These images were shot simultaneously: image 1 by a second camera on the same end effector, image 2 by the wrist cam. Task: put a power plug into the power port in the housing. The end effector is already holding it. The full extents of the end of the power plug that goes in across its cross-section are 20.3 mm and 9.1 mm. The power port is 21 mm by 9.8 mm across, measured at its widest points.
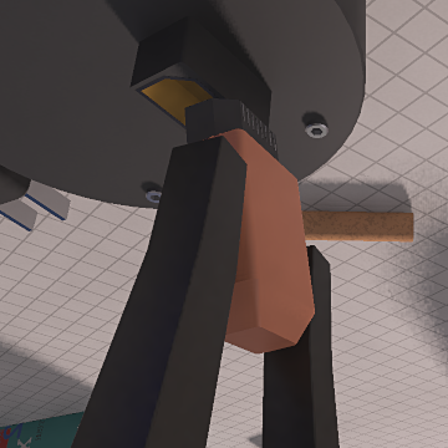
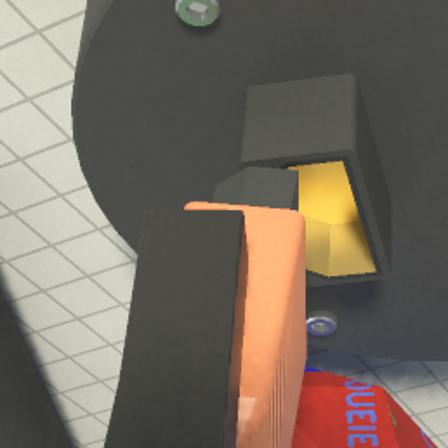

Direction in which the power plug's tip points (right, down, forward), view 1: [-0.14, -0.91, 0.39]
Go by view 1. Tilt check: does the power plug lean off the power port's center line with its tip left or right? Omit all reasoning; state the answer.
Left
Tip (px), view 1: [235, 124]
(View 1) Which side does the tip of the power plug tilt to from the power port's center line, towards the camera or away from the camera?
Towards
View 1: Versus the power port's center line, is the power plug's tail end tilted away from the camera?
Yes
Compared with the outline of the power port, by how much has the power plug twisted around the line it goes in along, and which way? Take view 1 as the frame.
Clockwise, 11.5°.
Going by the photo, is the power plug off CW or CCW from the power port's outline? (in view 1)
It's off 11.5° CW.
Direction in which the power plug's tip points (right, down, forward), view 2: [0.11, -0.73, 0.68]
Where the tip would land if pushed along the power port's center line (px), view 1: [237, 110]
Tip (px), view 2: [259, 236]
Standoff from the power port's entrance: 3 mm
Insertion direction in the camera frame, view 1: [0.02, -0.85, 0.53]
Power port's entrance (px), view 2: [319, 223]
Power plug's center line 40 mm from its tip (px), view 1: [257, 337]
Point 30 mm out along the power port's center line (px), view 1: [181, 254]
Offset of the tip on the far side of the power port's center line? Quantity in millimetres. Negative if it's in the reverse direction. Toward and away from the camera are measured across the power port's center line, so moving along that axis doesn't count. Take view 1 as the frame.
-2
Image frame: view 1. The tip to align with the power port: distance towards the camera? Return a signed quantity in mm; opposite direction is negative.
-2
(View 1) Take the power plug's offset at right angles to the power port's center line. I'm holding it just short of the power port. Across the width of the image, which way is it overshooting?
To the right.
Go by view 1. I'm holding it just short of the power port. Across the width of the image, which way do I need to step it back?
To the left.
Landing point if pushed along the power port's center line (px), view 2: [261, 213]
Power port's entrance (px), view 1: [201, 113]
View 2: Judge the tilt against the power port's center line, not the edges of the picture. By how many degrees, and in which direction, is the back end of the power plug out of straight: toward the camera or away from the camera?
10.9°, toward the camera
